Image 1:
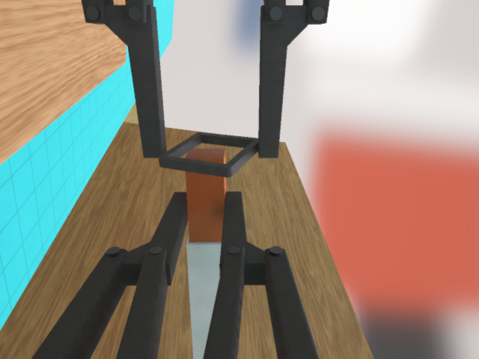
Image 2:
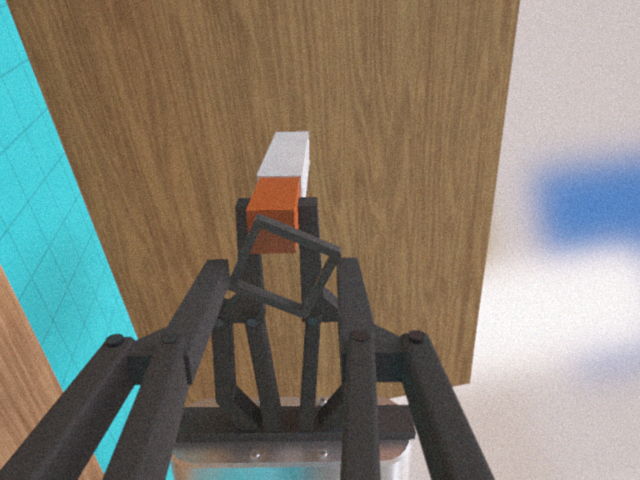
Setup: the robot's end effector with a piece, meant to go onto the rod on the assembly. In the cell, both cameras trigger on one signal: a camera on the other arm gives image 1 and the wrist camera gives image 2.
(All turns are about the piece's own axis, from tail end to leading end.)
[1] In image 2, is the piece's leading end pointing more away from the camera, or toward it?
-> Away
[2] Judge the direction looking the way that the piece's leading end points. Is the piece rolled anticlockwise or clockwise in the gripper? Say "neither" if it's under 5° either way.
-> Clockwise
